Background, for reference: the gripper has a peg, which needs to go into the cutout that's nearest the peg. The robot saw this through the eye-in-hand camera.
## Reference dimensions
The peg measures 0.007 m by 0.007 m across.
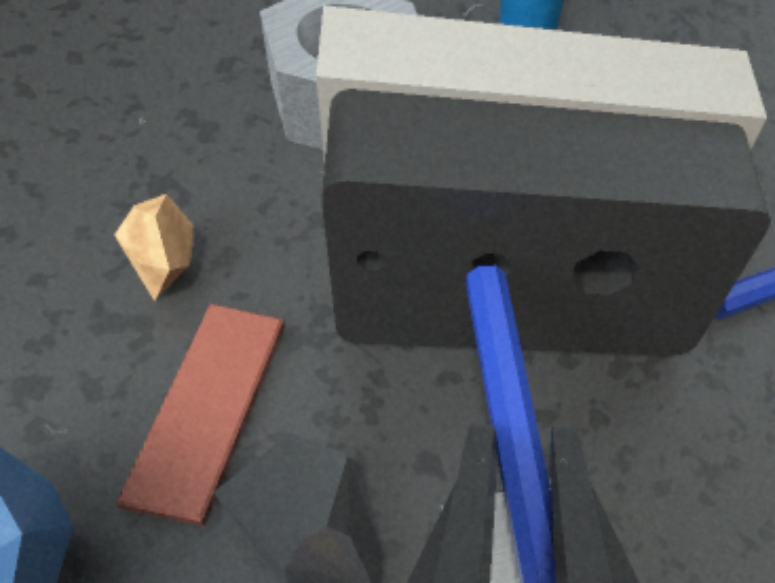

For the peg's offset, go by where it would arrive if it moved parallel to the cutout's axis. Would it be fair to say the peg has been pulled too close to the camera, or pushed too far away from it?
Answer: pulled

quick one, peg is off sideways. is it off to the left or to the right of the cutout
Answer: to the left

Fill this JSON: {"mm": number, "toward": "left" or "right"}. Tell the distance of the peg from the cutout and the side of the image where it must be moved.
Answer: {"mm": 1.2, "toward": "right"}

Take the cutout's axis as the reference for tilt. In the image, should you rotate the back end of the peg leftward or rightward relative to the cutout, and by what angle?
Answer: Leftward, 7°

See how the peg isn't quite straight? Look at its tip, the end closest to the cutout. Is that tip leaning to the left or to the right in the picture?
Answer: Left
